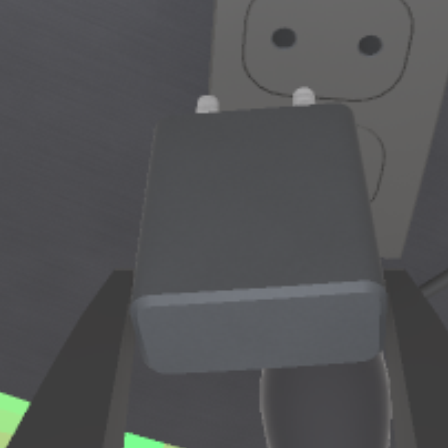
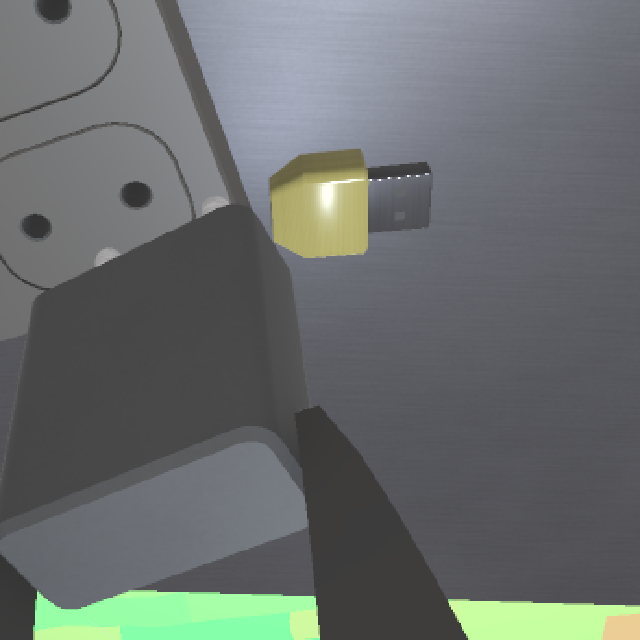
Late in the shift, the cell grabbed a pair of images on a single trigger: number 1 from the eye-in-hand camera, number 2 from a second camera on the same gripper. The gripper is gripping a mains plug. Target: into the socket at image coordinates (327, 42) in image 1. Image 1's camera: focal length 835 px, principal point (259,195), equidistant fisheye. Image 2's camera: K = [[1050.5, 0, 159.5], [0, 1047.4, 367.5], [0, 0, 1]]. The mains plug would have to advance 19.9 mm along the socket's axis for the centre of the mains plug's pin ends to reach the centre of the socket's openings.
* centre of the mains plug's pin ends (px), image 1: (255,99)
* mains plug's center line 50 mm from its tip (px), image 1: (259,279)
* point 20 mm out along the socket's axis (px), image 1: (335,91)
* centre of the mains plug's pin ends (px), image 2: (161,232)
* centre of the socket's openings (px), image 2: (85,211)
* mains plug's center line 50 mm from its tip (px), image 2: (155,460)
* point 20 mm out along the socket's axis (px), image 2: (77,276)
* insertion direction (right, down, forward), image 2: [0.01, -0.64, 0.77]
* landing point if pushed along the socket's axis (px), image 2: (162,169)
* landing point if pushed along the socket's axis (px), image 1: (255,49)
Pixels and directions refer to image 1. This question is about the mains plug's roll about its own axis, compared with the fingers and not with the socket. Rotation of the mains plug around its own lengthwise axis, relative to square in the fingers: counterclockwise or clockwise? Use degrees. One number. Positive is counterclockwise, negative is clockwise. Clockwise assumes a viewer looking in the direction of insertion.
5
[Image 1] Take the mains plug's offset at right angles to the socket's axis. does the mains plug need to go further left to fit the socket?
no
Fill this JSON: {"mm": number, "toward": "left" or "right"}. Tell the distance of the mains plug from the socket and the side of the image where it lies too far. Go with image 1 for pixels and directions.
{"mm": 15.8, "toward": "left"}
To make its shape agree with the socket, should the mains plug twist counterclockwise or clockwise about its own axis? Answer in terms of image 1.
clockwise
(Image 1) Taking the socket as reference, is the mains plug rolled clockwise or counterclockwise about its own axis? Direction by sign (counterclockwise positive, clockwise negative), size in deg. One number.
10
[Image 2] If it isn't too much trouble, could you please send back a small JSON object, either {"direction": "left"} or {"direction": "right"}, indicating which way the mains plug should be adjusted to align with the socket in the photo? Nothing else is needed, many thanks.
{"direction": "left"}
